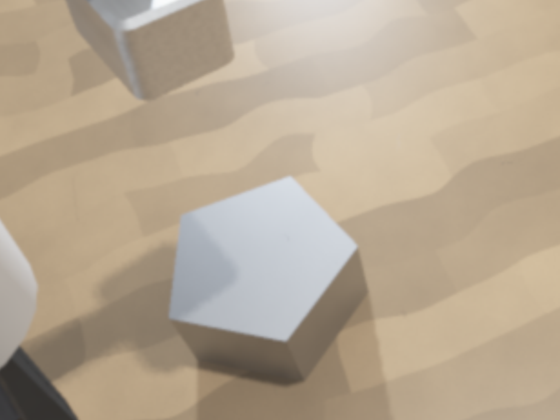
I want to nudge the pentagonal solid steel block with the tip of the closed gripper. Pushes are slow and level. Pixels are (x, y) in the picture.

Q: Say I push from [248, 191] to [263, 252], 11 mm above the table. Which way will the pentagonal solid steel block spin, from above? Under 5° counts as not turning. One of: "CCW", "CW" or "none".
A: none
